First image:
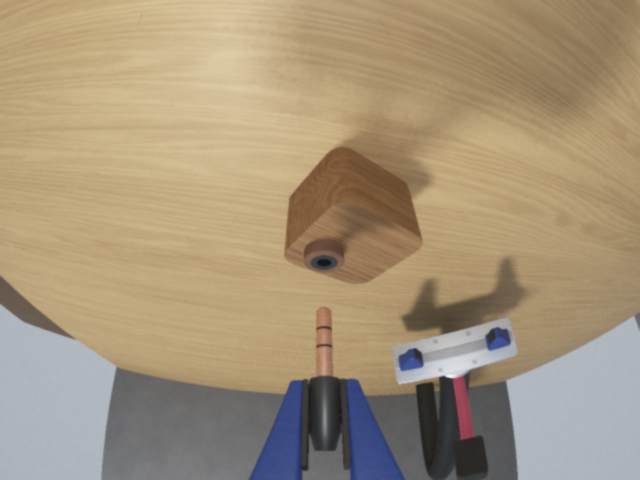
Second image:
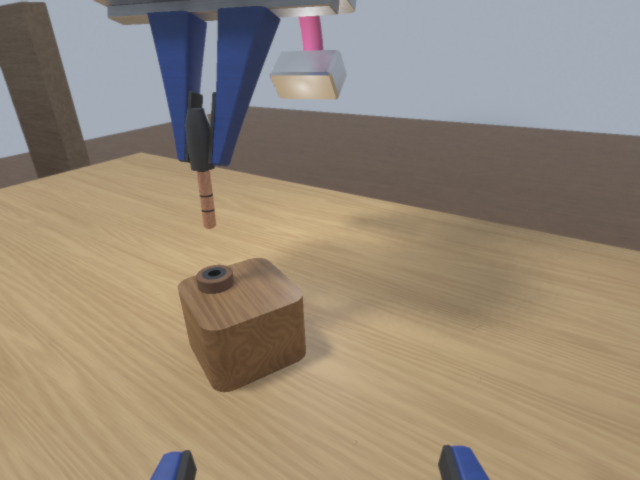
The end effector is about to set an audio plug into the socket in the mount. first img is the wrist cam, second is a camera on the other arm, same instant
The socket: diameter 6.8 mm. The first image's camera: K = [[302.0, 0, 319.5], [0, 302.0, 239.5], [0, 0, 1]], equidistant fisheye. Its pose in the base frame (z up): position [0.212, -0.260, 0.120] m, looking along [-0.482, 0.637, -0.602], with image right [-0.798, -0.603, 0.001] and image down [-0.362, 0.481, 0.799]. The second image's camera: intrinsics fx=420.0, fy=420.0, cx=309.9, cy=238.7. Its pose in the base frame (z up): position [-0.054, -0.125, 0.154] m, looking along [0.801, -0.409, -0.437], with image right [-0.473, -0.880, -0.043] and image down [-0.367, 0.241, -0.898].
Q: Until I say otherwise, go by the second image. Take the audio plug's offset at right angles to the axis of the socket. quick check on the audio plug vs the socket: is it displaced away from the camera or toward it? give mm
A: away from the camera, 2.5 mm
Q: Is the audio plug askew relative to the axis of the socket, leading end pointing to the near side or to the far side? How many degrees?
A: Near side, 2.4 degrees
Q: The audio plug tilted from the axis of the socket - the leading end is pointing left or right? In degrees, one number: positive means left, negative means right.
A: 2.1
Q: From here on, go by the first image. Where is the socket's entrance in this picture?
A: (324, 262)
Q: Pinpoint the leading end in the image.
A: (323, 309)
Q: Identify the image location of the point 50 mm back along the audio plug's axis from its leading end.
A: (324, 432)
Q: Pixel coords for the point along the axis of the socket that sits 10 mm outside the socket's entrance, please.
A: (324, 281)
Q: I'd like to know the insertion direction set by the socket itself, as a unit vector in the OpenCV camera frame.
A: [0.00, -0.80, 0.60]
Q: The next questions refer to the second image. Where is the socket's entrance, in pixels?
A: (214, 273)
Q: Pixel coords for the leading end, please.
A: (210, 227)
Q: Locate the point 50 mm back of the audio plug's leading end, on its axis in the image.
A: (197, 125)
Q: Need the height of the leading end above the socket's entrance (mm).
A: 25.0 mm
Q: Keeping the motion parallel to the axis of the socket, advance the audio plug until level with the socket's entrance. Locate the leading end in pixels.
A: (217, 270)
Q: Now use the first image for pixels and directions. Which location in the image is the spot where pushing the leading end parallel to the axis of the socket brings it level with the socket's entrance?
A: (323, 259)
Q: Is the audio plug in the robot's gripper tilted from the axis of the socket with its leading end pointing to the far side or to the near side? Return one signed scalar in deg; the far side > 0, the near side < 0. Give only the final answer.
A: 3.2
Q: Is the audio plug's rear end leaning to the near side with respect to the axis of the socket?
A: Yes
